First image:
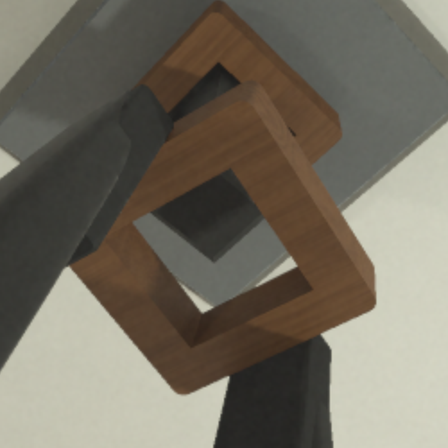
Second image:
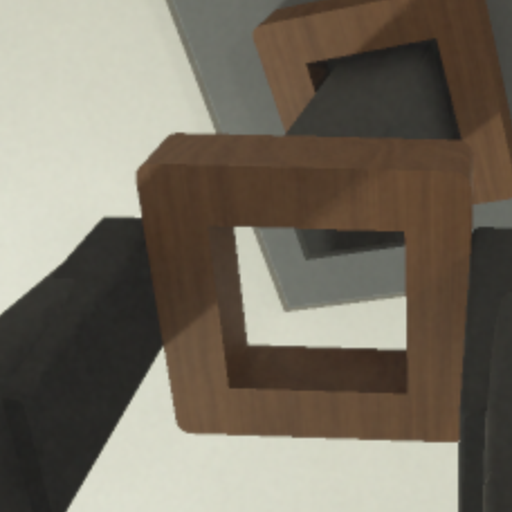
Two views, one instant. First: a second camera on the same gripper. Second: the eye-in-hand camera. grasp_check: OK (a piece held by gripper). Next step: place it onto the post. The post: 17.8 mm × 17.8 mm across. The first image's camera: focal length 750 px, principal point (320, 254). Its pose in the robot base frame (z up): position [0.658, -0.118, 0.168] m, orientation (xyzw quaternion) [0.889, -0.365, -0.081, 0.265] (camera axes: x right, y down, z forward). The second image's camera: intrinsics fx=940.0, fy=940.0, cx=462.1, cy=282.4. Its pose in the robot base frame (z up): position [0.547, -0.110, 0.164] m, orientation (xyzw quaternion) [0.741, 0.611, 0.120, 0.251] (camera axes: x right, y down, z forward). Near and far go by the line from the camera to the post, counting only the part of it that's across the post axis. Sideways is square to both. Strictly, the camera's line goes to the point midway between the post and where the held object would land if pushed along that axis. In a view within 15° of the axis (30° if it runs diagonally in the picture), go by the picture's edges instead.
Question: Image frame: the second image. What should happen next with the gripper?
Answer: Tilt the piece's back end 3° left and 5° to the far side, pivoting on its leading end. Turn it 14° counterclockwise, as seen from its back end. Move the piece 3 mm left and 3 mm to the near side. Then slide it straight on.
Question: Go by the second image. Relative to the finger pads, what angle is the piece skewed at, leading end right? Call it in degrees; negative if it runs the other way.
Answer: 0
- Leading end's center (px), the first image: (220, 233)
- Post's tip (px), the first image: (210, 212)
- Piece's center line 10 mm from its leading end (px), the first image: (210, 261)
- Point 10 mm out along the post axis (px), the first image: (205, 239)
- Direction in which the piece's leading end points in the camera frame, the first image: [0.04, -0.48, 0.87]
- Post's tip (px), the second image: (339, 206)
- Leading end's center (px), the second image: (326, 273)
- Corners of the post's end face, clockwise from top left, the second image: (279, 170), (372, 155), (397, 241), (309, 254)
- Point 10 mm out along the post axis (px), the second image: (322, 239)
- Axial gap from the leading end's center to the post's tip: 13 mm
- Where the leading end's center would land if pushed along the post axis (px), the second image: (347, 230)
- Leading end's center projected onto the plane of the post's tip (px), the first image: (224, 198)
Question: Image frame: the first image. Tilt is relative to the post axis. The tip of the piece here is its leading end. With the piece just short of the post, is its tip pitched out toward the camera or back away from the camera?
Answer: Back away from the camera
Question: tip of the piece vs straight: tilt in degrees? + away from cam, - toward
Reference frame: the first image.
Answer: +2°
